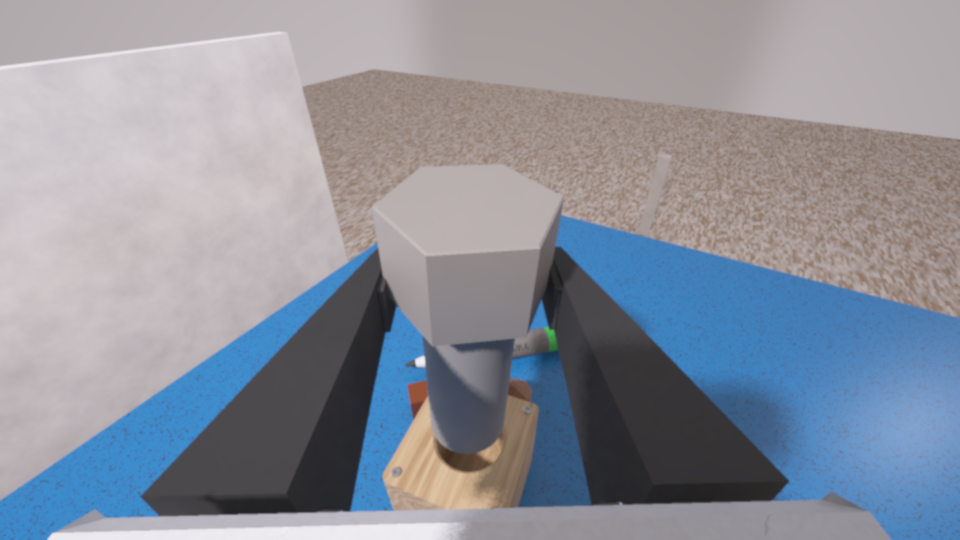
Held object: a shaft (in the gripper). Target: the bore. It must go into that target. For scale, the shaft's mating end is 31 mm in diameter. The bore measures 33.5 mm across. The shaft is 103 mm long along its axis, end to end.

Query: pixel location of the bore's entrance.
(469, 436)
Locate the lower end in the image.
(467, 417)
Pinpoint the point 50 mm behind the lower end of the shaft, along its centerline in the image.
(468, 338)
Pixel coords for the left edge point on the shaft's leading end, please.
(430, 419)
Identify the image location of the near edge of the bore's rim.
(471, 470)
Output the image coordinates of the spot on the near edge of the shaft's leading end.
(469, 453)
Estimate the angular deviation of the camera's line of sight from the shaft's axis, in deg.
30°
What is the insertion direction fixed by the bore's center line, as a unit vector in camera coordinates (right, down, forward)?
[0.01, 0.80, 0.60]
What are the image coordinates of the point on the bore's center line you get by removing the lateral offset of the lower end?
(467, 396)
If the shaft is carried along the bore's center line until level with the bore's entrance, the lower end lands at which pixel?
(469, 456)
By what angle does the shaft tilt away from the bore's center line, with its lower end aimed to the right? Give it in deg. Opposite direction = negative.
-2
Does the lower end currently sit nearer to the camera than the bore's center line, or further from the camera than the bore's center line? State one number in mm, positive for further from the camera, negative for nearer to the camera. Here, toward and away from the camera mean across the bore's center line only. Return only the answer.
-10.3
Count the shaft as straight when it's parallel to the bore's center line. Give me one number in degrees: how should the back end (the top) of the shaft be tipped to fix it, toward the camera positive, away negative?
-2°
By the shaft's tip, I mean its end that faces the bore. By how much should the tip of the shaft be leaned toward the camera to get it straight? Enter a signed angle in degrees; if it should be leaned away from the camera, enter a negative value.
2°
